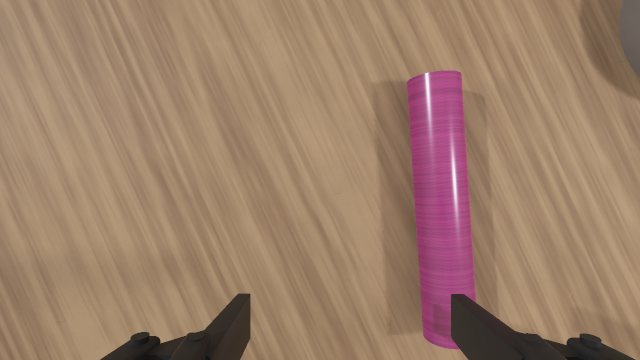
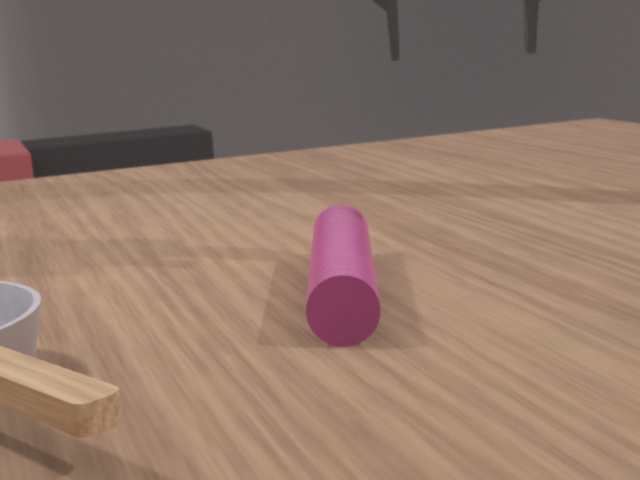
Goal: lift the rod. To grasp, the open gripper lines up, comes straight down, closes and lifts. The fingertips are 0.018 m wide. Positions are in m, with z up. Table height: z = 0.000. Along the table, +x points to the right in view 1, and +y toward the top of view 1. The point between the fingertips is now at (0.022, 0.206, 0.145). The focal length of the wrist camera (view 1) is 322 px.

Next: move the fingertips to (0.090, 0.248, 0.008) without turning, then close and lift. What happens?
It's held firmly, and lifts cleanly.
